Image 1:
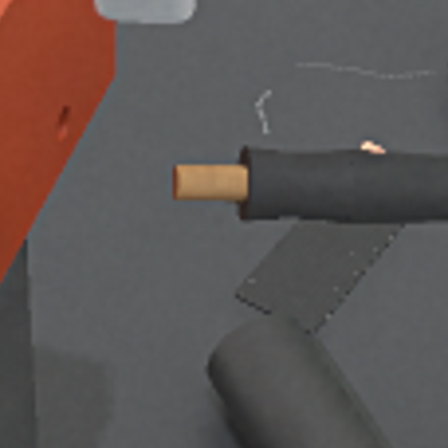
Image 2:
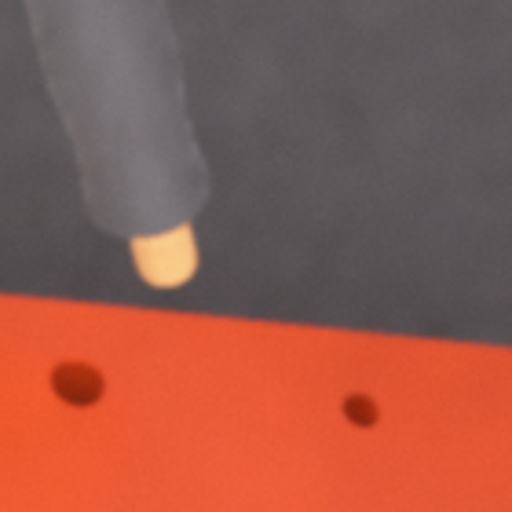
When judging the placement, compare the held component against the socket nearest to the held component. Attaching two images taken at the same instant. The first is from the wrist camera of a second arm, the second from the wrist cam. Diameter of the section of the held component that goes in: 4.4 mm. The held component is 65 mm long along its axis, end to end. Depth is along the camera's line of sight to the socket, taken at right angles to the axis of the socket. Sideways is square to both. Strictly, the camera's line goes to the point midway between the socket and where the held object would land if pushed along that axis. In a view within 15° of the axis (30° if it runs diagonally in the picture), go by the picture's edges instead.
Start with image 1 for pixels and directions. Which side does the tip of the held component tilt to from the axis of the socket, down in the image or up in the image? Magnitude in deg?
12 degrees down
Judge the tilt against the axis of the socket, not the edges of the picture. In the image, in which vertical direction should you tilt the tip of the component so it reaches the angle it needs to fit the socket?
Up
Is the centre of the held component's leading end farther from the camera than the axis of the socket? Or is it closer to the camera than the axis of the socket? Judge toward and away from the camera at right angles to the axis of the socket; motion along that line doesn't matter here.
Closer
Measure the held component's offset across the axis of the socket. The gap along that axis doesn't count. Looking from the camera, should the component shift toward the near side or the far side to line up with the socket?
Far side
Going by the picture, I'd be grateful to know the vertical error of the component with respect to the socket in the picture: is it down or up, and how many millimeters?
Down, 3.6 mm
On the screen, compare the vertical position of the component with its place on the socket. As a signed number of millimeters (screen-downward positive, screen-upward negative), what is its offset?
+3.6 mm
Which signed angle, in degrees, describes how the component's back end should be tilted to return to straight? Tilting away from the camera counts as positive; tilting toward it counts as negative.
-24°
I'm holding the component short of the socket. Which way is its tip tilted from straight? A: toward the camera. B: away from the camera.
A
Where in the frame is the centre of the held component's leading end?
(175, 182)
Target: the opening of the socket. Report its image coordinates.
(62, 124)
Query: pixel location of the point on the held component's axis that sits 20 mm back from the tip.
(334, 186)
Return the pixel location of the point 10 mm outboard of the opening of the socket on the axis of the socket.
(140, 143)
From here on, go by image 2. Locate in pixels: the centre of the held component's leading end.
(168, 264)
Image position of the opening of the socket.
(77, 381)
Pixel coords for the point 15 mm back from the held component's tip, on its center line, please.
(130, 131)
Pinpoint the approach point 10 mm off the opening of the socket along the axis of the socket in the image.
(108, 317)
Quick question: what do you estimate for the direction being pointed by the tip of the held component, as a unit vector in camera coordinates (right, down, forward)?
[0.26, 0.69, 0.68]
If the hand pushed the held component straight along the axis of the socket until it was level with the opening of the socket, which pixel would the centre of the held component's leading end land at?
(116, 367)
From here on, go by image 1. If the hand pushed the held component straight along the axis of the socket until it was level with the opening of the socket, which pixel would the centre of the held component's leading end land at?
(53, 151)
